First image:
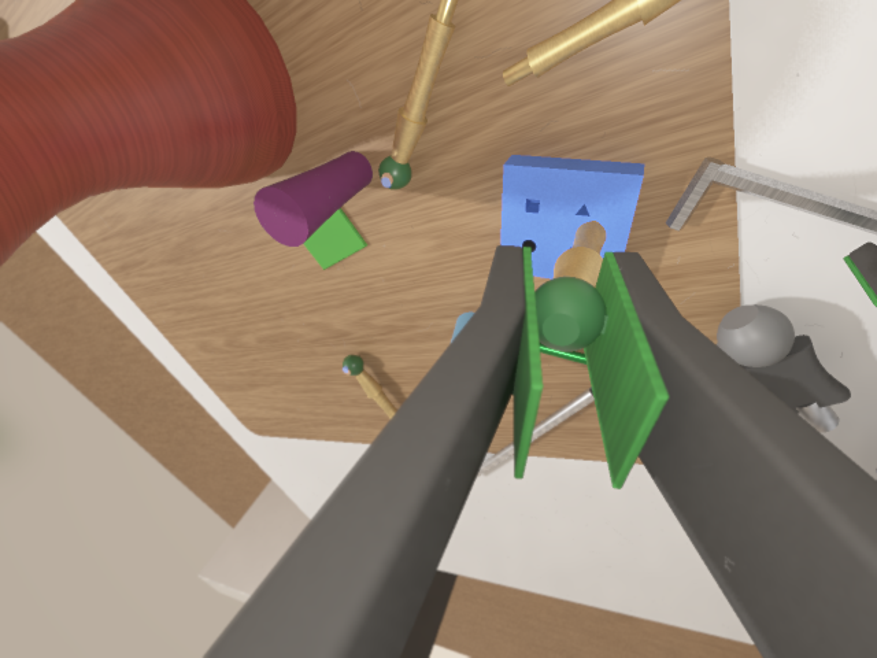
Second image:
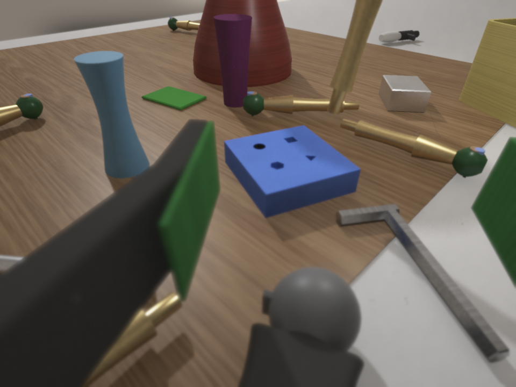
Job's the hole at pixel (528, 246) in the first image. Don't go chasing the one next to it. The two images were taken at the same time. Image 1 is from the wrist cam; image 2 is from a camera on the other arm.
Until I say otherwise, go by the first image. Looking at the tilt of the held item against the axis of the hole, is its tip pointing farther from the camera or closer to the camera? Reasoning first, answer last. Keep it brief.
Tip at (593, 228)
50 mm back along its center line: (573, 290)
If it were straight, that would be at (564, 332)
The difference has a component of 39.9 px closer to the camera
At about 4.08 px/mm, that's 39.9 / 4.08 = 9.8 mm
Its back end leans asin(9.8 / 50) = 11° that way, so its tip points farther from the camera
Answer: Farther
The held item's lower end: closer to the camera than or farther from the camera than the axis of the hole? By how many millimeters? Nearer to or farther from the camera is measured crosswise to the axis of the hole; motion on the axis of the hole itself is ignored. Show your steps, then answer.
The first image: tip at (593, 228), hole at (528, 246)
The second image: tip at (333, 112), hole at (259, 146)
Let g be the gap along the axis, d the offset away from the first image's camera, and s the offset to the right in the first image
s ≈ 17.2 mm
In the first image it looks -12.1 mm out along the axis: 0.5 g + 0.86 d - 0.09 s = -12.1
In the second image it looks 13.1 mm out along the axis: 0.88 g - 0.1 d - 0.47 s = 13.1
Solving: g = 21.3 mm, d = -24.6 mm
Answer: Closer, 24.6 mm
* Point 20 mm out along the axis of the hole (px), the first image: (515, 273)
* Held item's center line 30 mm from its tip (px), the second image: (361, 24)
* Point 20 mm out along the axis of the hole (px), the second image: (259, 102)
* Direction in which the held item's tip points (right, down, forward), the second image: [-0.19, 0.83, 0.52]
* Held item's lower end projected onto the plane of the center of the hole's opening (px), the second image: (325, 160)
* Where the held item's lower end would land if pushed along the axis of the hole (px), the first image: (600, 200)
